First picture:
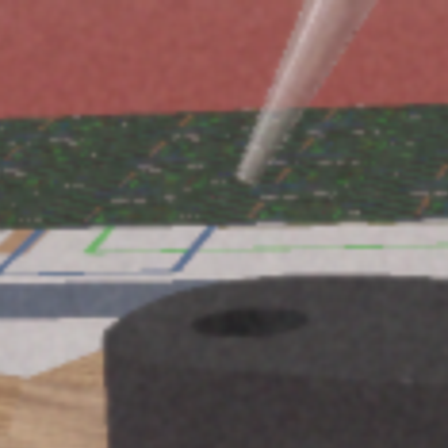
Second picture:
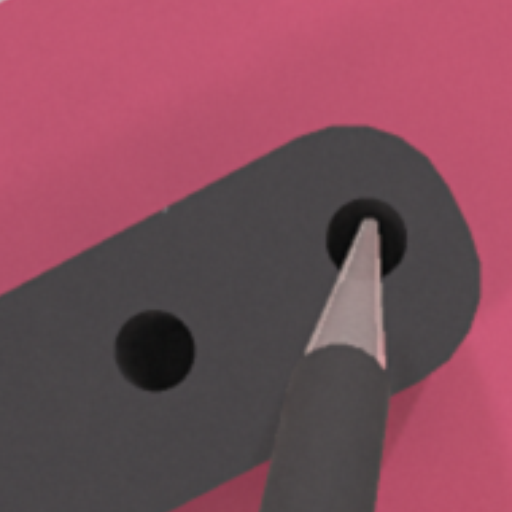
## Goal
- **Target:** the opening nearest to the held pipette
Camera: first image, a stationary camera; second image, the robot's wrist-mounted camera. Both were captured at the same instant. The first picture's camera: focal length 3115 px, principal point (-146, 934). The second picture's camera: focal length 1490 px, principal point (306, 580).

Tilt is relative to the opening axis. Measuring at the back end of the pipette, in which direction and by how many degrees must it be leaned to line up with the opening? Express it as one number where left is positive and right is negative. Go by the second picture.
-6°

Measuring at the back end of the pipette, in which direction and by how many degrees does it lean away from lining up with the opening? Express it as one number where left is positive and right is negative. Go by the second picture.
+6°

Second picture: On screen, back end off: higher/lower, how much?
Lower, 33°

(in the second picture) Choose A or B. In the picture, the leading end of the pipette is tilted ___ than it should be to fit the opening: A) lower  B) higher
B

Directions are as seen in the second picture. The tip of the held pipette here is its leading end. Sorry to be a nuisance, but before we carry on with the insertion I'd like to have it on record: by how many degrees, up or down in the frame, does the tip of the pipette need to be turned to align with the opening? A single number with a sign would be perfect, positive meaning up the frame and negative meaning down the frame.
-33°
